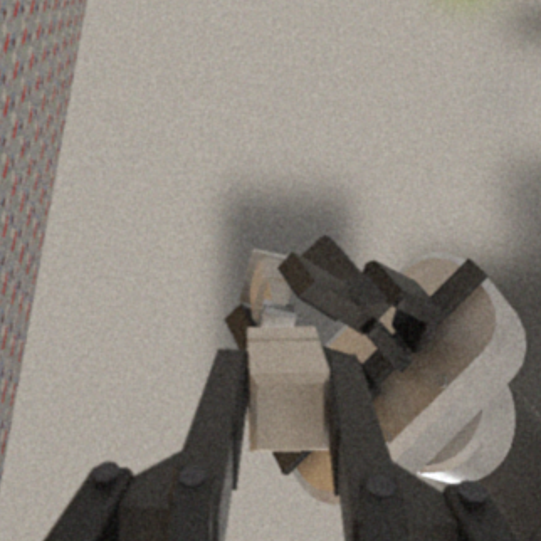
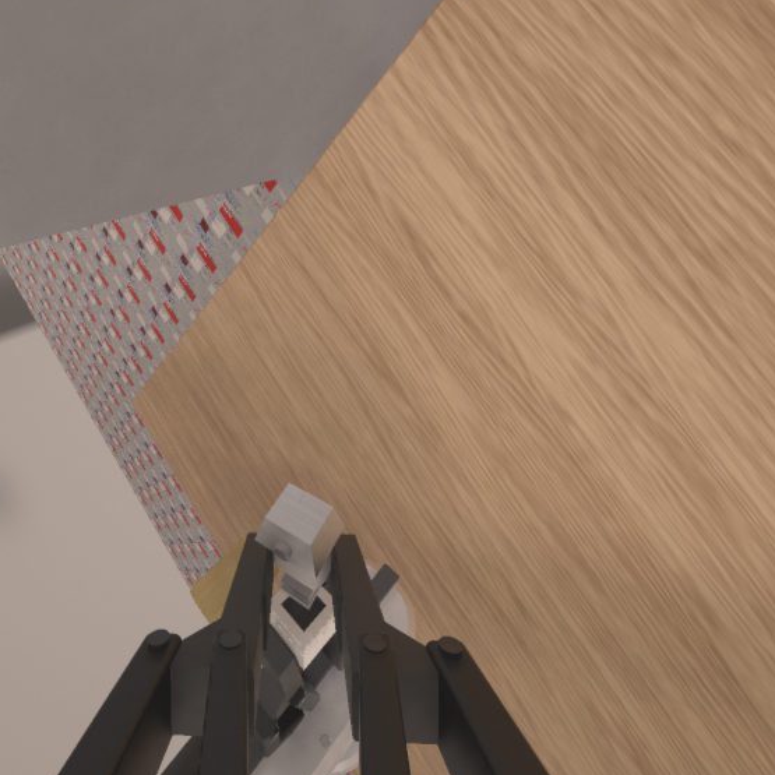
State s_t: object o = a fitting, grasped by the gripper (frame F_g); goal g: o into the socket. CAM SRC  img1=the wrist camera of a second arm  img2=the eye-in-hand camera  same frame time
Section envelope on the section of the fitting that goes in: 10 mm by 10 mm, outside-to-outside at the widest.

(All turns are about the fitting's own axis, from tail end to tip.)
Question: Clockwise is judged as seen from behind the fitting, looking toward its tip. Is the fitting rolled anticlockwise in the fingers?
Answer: no
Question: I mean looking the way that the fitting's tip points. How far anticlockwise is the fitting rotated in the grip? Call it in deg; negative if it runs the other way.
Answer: -32
